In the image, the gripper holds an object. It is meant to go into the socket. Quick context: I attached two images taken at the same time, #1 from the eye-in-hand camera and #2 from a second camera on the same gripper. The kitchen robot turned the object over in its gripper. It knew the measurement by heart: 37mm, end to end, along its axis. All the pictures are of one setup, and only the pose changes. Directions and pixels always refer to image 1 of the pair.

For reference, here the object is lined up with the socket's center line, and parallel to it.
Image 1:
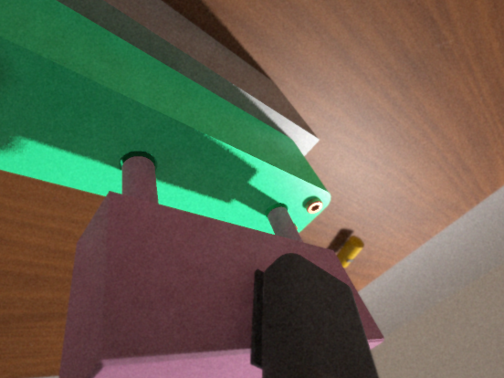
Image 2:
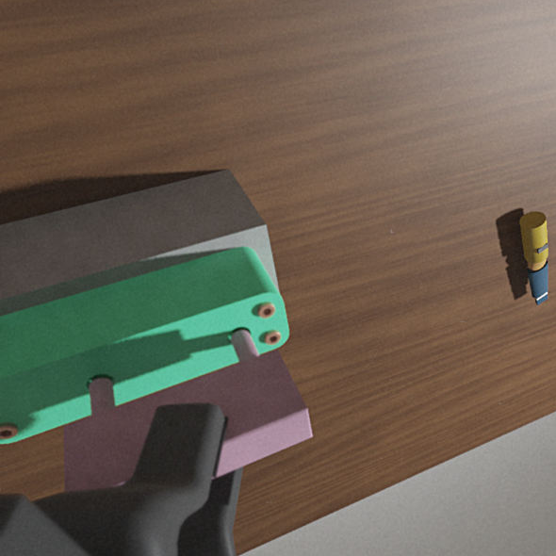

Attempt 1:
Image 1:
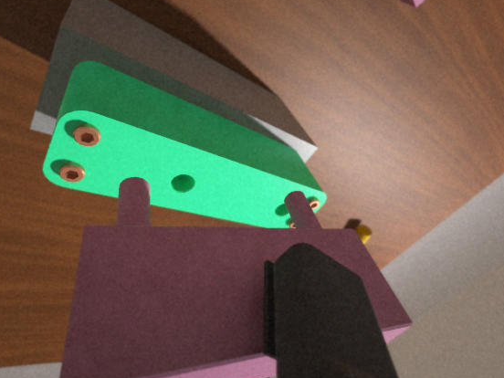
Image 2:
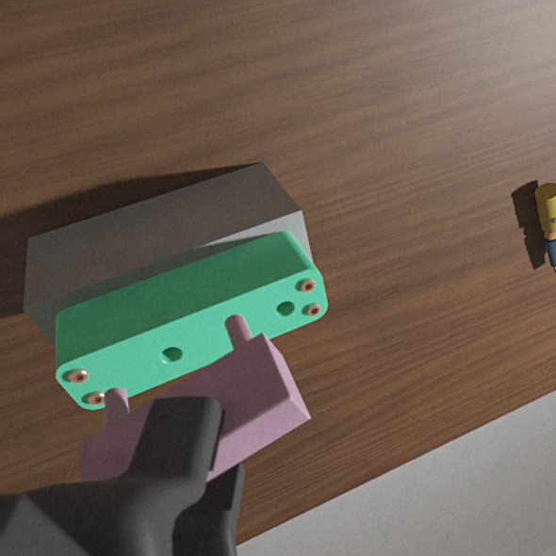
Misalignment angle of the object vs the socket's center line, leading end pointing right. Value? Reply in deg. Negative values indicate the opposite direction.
2.2
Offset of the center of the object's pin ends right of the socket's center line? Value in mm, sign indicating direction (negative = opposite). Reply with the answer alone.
-3
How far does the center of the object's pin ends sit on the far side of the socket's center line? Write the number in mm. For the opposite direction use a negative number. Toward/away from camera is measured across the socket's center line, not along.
-20
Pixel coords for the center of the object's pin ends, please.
[224, 191]
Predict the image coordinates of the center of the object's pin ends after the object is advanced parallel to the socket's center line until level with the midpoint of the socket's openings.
[212, 155]
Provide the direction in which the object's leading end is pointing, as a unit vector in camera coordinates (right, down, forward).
[-0.29, -0.67, 0.68]
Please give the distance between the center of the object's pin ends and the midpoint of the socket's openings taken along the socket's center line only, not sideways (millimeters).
14

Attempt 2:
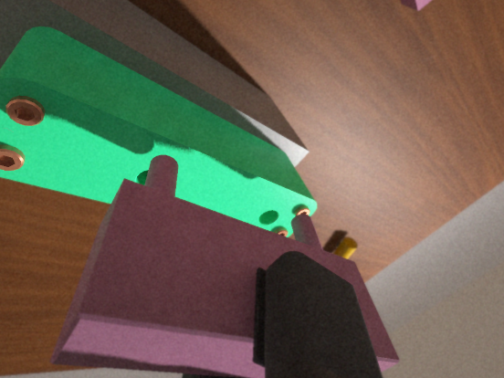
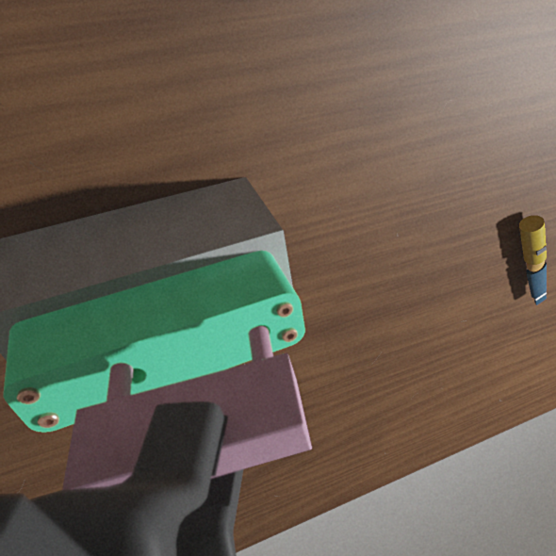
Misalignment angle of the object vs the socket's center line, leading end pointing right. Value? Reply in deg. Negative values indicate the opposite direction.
9.1
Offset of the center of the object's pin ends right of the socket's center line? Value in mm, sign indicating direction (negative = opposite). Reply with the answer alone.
6
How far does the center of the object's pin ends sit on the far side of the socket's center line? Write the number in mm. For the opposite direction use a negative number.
-7
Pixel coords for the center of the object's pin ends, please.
[241, 195]
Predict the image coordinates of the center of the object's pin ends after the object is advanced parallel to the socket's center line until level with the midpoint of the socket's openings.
[234, 177]
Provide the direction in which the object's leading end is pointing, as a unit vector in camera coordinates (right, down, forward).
[-0.16, -0.63, 0.76]
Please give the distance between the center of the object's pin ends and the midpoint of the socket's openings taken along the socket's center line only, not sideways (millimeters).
7
